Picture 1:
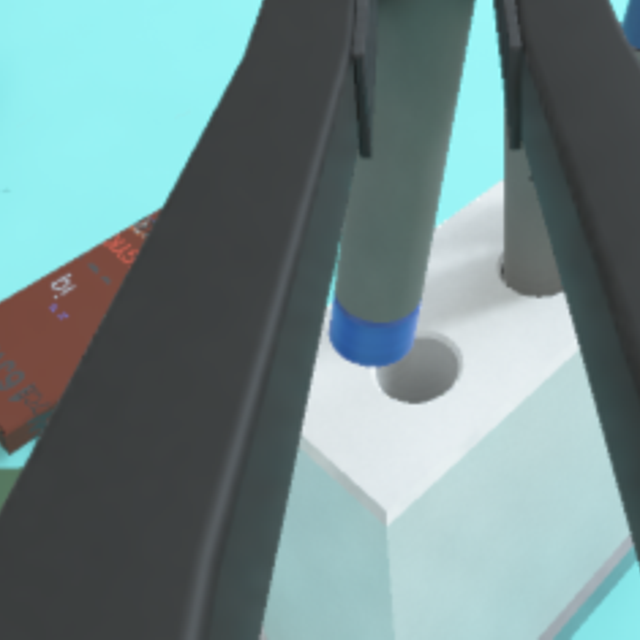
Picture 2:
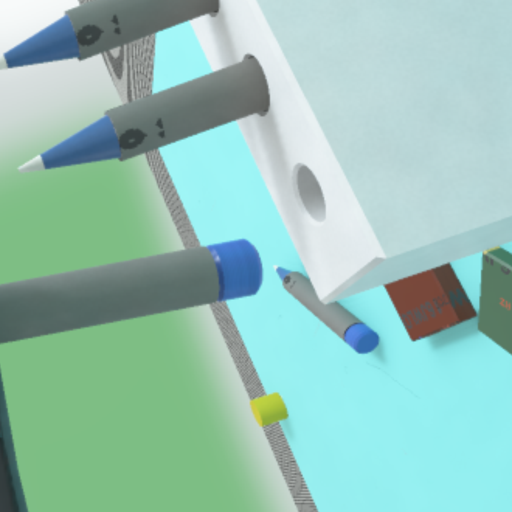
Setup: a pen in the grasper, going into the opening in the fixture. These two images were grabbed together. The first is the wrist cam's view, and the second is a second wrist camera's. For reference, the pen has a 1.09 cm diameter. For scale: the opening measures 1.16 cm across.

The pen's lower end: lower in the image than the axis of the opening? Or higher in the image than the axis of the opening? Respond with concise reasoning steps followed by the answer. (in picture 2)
Leading end at (252, 266), opening at (308, 195)
Gap along the axis ≈ 16.3 mm
Pushed straight in, it lands at (337, 236)
Its miss has a component of 49.0 px toward the bottom of the picture
Scale that way ≈ 5.26 px/mm
Offset = 49.0 / 5.26 = 9.3 mm
=> lower
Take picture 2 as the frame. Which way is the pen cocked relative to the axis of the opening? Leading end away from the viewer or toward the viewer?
away
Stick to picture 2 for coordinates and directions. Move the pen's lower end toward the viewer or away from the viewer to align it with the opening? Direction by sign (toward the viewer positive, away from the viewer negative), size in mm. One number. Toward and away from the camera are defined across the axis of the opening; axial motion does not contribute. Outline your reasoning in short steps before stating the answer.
Picture 2: leading end at (252, 266), opening at (308, 195)
Picture 1: leading end at (371, 338), opening at (417, 365)
Let g be the gap along the axis, d the offset away from picture 2's camera, and s the offset downward in picture 2
s ≈ 9.3 mm
In picture 2 it looks 12.8 mm out along the axis: 0.93 g + 0.37 d - 0.01 s = 12.8
In picture 1 it looks -5.6 mm across the axis (right is positive): -0.46 d - 0.89 s = -5.6
Solving: g = 16.2 mm, d = -5.8 mm
=> -5.8
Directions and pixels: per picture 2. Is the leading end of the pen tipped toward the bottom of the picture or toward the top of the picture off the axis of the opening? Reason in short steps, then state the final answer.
Leading end at (252, 266)
30 mm back along its center line: (95, 295)
If it were straight, that would be at (100, 318)
The difference has a component of 23.2 px toward the top of the picture
At about 5.33 px/mm, that's 23.2 / 5.33 = 4.4 mm
Its tail end leans asin(4.4 / 30) = 8° that way, so its leading end points toward the bottom of the picture
=> down
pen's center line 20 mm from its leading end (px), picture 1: (390, 217)
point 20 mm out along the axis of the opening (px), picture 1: (411, 259)
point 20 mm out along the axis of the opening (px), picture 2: (209, 229)
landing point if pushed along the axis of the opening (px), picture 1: (377, 426)
